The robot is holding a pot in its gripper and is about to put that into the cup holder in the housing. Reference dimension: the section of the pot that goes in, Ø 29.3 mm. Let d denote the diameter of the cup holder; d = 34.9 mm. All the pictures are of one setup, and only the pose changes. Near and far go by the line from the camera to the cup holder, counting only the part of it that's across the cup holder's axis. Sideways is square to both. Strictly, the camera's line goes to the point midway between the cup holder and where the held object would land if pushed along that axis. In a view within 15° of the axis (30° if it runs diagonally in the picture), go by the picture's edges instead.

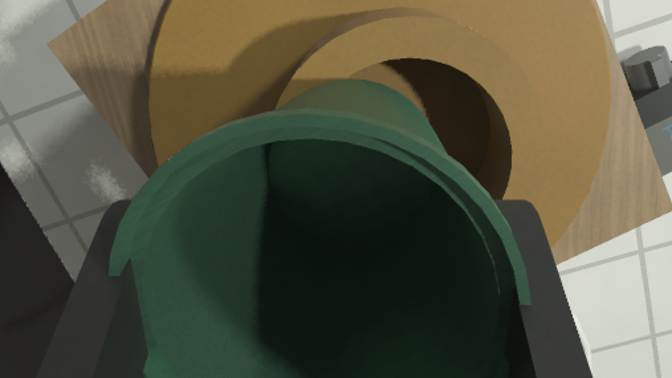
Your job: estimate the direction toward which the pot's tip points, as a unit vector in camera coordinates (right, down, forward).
[0.08, -0.44, 0.89]

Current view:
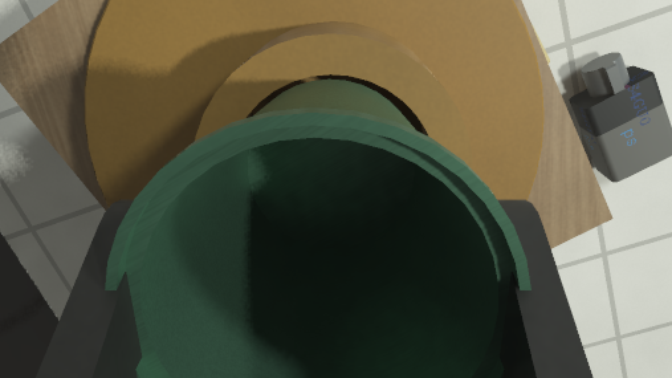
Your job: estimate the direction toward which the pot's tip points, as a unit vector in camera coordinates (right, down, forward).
[0.00, -0.44, 0.90]

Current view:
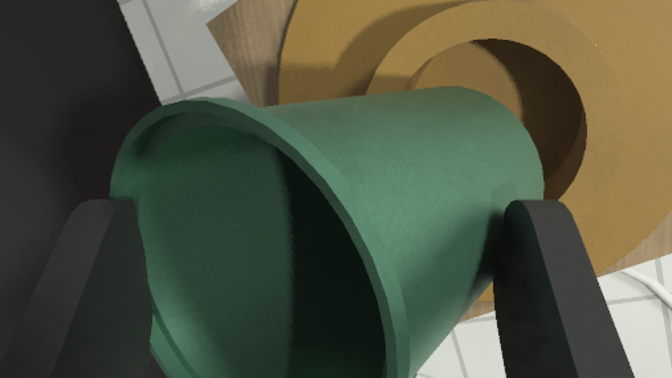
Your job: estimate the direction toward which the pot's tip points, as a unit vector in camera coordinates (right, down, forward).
[0.60, -0.35, 0.72]

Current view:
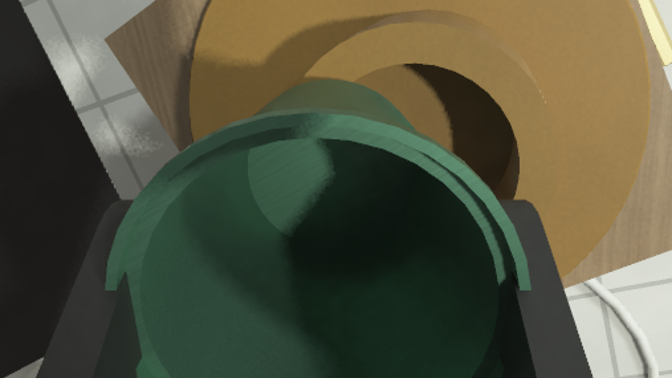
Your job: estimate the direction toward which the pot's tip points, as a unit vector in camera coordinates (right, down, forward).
[0.00, -0.44, 0.90]
